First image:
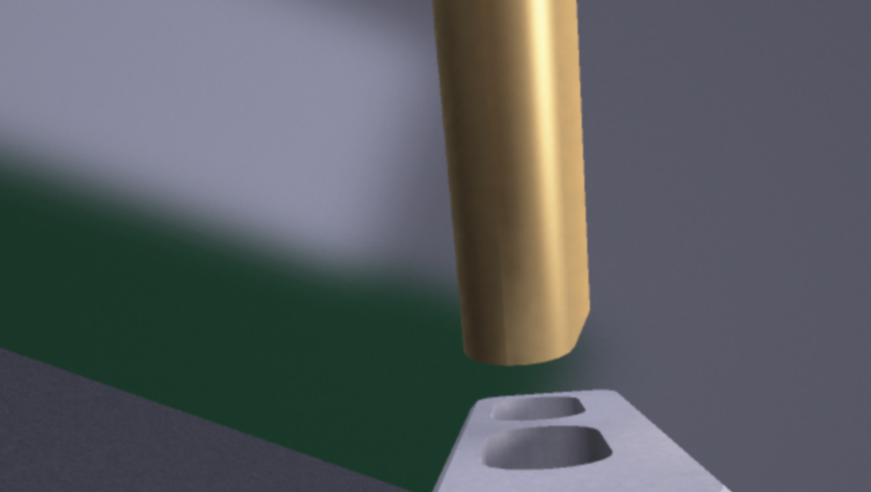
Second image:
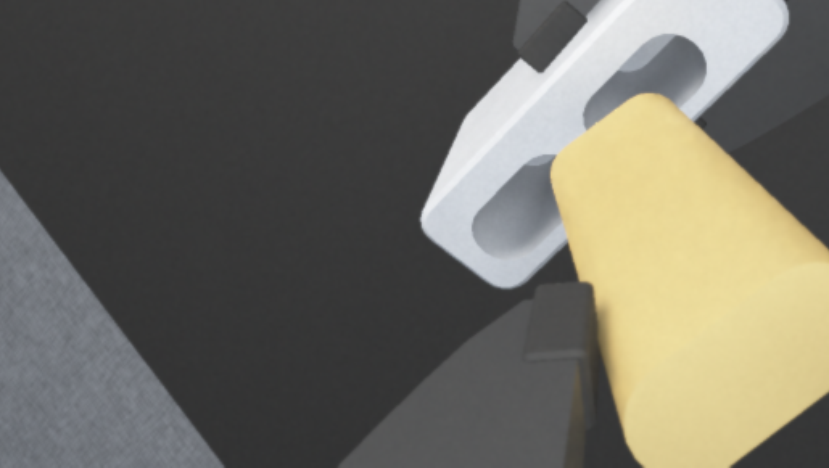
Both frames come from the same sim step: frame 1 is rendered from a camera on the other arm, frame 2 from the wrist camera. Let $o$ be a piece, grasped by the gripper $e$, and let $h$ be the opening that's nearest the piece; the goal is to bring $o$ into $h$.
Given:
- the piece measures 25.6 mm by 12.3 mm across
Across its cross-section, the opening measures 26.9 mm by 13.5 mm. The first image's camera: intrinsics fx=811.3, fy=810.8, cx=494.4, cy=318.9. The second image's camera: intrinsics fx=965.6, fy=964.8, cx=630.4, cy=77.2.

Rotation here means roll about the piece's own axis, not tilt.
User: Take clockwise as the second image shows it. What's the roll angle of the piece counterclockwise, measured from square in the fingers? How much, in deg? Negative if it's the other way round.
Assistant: +30
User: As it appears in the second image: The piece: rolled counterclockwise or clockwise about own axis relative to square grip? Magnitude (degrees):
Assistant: Counterclockwise, 30 deg
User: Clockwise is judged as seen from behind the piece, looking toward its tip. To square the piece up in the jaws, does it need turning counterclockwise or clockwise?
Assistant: Clockwise
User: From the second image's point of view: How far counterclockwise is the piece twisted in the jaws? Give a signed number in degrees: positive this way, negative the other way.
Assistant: +30
